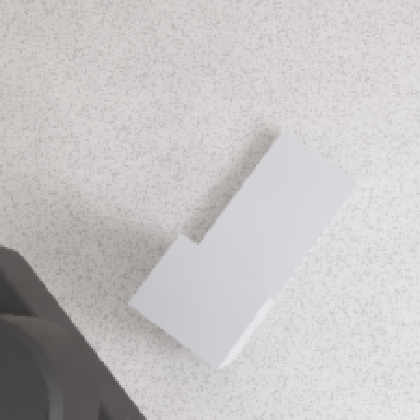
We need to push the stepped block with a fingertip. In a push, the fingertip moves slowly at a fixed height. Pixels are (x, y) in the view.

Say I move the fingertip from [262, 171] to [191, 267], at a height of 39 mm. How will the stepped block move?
It slides, and turns counterclockwise by about 10° (seen from above).
